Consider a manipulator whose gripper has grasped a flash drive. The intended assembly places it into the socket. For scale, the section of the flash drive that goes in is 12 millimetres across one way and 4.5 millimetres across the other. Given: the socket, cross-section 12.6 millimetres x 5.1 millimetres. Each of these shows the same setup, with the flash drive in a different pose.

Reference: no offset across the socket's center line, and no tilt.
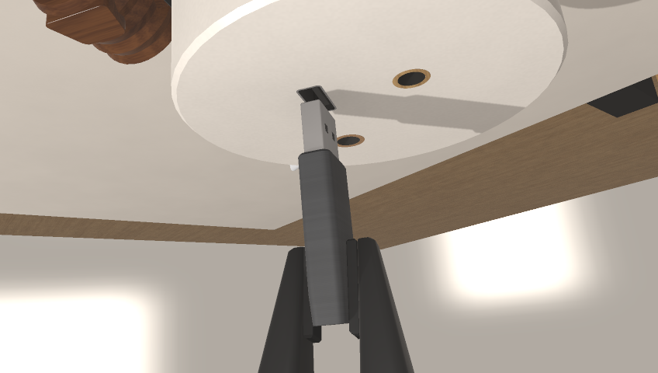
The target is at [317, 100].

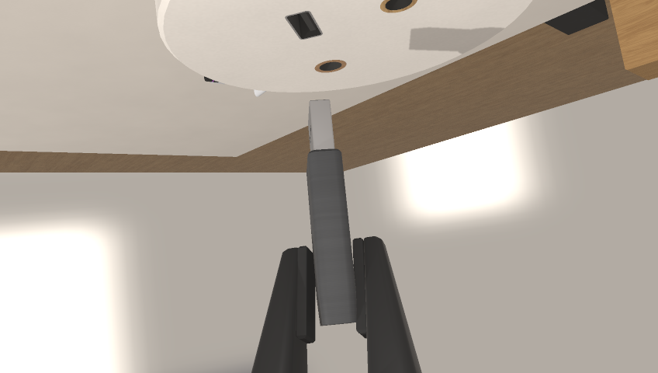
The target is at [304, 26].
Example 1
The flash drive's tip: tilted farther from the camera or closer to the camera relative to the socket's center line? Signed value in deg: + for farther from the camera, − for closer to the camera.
10
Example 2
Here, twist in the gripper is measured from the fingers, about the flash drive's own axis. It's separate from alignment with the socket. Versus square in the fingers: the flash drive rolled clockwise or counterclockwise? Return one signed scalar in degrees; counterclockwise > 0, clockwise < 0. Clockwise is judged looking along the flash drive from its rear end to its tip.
-21
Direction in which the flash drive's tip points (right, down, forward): [-0.09, -0.95, 0.29]

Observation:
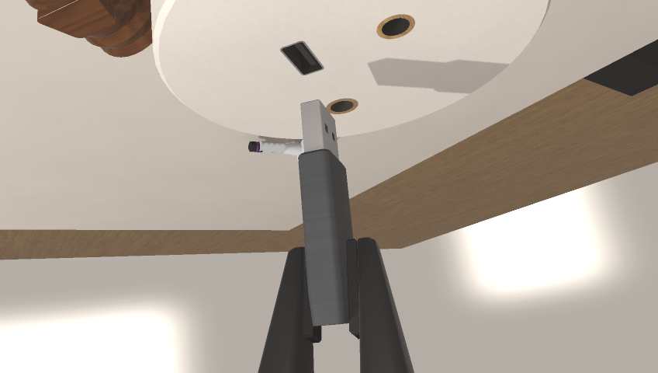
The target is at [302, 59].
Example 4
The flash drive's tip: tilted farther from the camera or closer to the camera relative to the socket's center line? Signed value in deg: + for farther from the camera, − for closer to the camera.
-1
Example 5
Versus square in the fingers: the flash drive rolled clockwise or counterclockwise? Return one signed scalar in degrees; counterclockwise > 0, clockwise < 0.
0
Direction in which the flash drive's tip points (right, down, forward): [-0.09, -0.95, 0.29]

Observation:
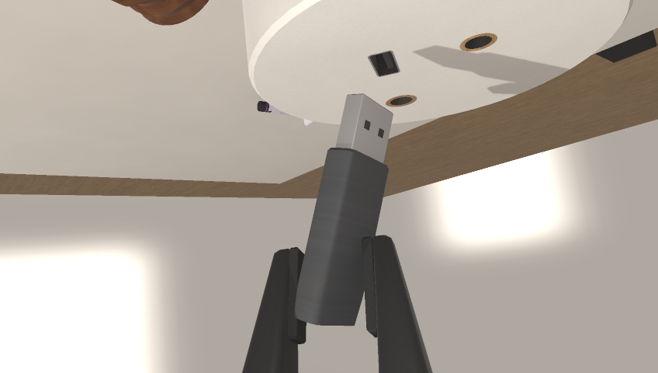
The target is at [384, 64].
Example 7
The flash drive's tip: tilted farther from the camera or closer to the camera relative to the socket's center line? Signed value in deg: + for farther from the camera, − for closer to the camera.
-1
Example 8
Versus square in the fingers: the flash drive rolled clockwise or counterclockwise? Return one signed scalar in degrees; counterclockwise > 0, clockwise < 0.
22
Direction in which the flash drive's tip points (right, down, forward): [0.21, -0.97, 0.12]

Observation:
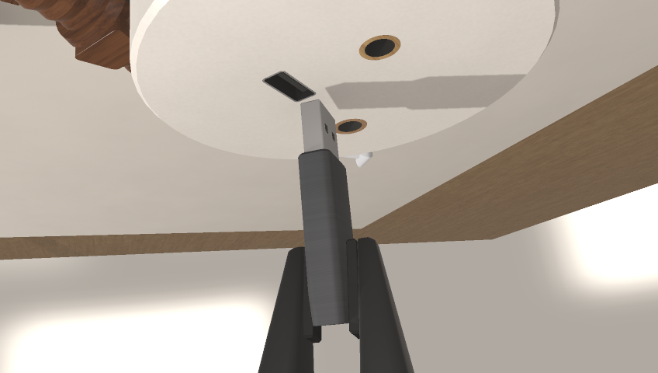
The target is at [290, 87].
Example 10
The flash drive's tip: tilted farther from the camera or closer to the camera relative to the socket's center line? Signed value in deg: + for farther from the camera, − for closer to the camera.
-1
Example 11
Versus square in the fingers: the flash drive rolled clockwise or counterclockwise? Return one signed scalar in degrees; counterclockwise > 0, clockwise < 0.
0
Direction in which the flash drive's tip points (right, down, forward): [-0.09, -0.95, 0.29]

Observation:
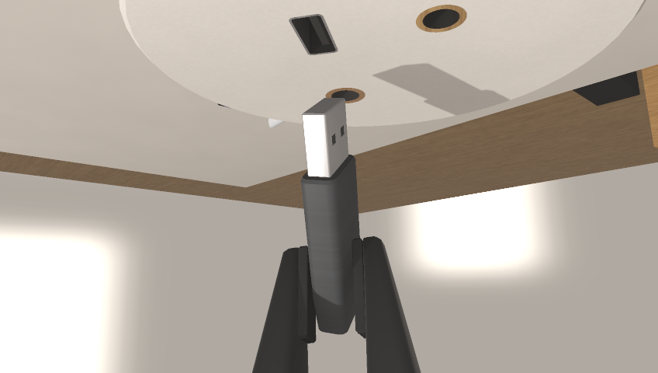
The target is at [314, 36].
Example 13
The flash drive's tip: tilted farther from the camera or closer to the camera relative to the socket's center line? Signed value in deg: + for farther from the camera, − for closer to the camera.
-35
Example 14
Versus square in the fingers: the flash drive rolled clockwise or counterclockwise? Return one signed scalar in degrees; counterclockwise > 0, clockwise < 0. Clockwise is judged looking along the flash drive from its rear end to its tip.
8
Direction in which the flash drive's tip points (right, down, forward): [-0.07, -0.92, -0.39]

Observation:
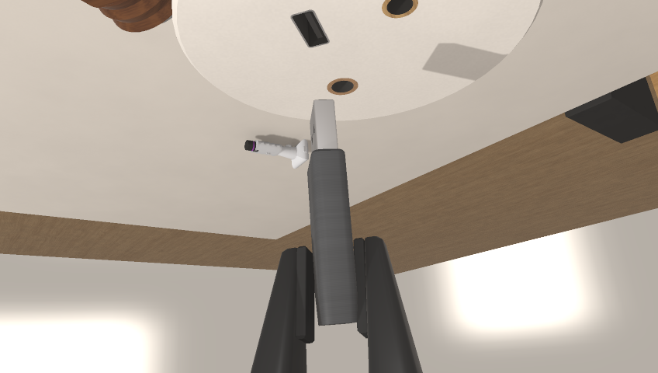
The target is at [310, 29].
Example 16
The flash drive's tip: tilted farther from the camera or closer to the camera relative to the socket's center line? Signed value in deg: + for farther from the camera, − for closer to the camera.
-3
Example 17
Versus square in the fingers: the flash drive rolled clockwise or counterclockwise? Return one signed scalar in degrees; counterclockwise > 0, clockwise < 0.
-24
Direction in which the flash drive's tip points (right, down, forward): [-0.07, -0.95, 0.29]

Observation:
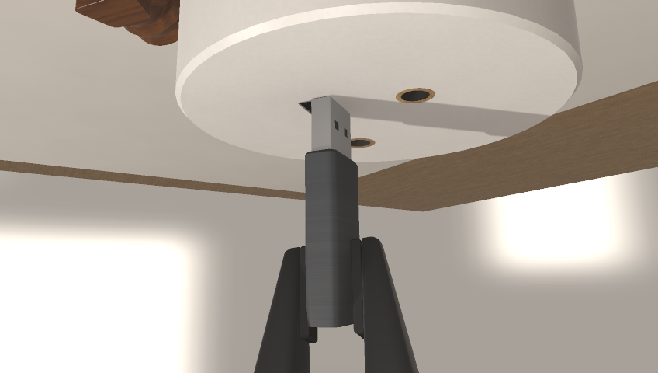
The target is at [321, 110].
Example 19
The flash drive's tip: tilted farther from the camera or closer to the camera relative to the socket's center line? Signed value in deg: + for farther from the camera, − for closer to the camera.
0
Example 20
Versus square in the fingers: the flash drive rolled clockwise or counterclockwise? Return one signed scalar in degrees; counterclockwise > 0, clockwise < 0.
6
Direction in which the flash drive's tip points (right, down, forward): [-0.02, -0.98, 0.21]
